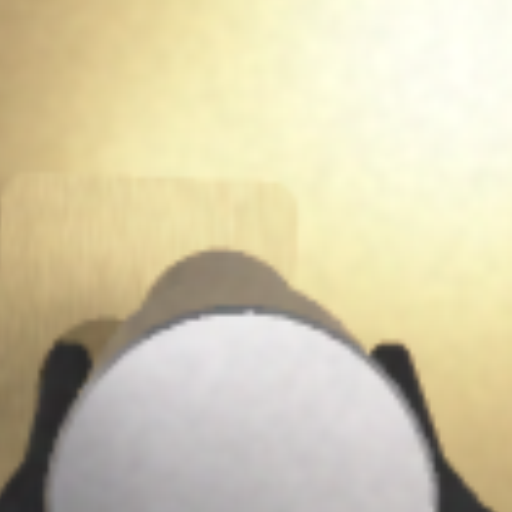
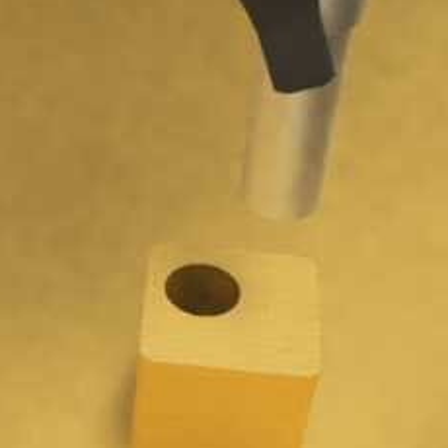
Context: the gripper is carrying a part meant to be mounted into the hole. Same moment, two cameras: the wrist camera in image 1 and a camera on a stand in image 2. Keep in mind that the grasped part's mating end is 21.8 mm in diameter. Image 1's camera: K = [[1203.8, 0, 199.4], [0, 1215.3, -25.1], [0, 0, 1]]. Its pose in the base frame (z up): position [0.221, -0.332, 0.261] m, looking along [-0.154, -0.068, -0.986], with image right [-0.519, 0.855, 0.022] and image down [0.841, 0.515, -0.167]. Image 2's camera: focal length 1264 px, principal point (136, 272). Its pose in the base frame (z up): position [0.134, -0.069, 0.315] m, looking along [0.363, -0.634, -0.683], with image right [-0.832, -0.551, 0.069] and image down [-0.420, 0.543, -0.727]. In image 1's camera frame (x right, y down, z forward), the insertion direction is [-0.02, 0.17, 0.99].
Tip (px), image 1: (220, 336)
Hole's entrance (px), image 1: (106, 389)
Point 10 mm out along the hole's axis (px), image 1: (102, 400)
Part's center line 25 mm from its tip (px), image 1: (224, 369)
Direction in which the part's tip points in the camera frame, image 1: [0.00, 0.15, 0.99]
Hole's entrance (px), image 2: (202, 289)
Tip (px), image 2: (279, 195)
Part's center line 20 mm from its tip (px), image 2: (290, 134)
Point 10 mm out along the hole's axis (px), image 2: (206, 266)
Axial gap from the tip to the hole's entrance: 53.9 mm
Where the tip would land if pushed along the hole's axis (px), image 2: (253, 334)
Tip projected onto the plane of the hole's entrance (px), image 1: (208, 296)
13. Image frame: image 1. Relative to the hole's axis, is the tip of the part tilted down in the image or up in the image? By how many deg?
1° up
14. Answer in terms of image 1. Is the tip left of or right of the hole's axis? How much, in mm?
17.4 mm right
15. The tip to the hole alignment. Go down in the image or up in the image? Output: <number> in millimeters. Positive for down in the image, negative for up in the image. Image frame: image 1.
15.2
